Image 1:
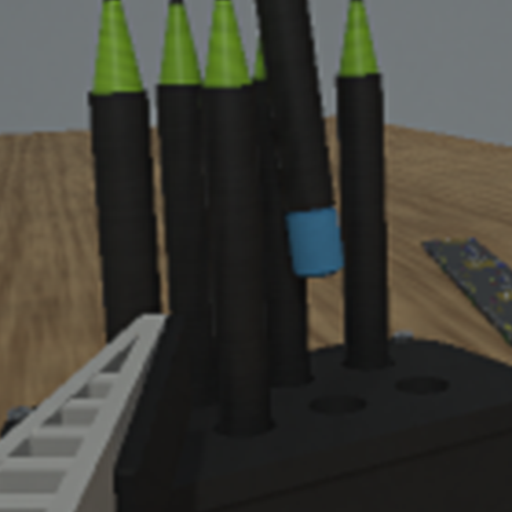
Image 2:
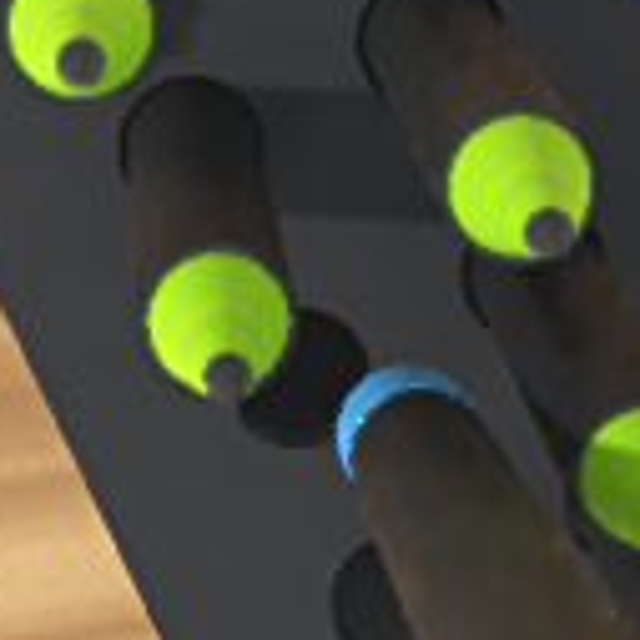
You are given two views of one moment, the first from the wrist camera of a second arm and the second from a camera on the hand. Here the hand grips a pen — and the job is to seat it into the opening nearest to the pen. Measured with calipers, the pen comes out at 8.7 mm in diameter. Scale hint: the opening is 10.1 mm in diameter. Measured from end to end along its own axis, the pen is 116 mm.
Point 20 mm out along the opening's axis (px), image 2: (315, 450)

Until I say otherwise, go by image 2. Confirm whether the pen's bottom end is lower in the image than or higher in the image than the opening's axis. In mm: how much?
1.7 mm higher

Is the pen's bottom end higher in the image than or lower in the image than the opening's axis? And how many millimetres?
1.7 mm higher

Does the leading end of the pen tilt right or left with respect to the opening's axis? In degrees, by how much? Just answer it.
0.3 deg right
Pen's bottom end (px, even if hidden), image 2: (405, 431)
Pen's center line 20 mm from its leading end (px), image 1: (303, 158)
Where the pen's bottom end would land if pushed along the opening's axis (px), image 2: (379, 354)
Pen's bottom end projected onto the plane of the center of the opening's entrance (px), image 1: (324, 395)

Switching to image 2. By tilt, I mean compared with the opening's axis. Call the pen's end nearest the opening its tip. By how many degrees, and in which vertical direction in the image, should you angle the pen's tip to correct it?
5.7° up

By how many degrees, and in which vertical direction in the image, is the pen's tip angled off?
5.7° down
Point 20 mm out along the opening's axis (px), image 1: (333, 289)
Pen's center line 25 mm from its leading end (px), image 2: (440, 495)
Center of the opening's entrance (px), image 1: (337, 404)
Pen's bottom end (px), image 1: (319, 273)
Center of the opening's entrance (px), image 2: (298, 378)
